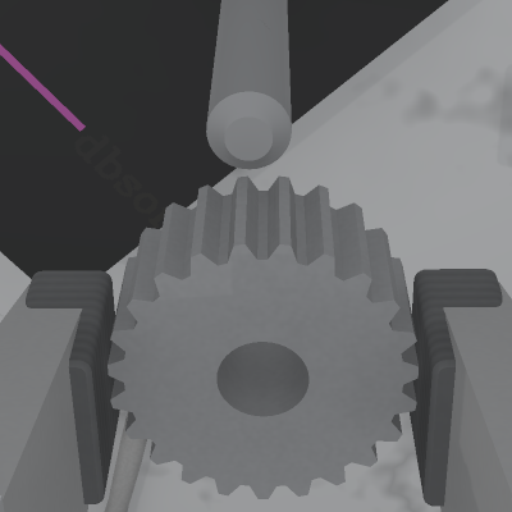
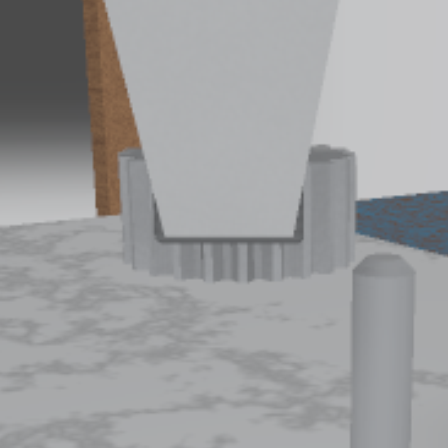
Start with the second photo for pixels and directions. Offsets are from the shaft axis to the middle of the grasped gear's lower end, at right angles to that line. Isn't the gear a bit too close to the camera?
Yes

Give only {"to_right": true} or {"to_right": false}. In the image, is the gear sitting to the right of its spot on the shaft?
{"to_right": false}
